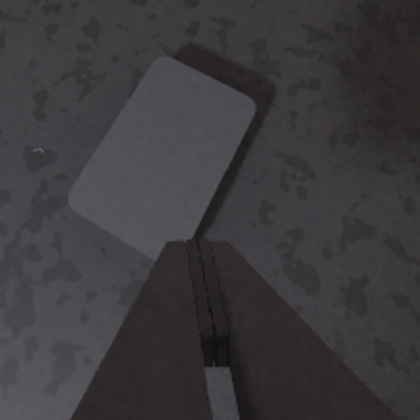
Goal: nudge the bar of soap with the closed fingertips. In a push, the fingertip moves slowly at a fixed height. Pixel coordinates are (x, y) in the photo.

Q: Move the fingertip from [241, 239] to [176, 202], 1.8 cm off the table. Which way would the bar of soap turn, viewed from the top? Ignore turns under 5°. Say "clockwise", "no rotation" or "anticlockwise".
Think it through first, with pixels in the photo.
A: In the photo, it goes mostly left.
The center of mass is at [165, 159]. Projected to the push's height, it's at [166, 154].
The push's line passes below the center of mass.
Pushing left, below the center of mass, turns it clockwise.
Answer: clockwise
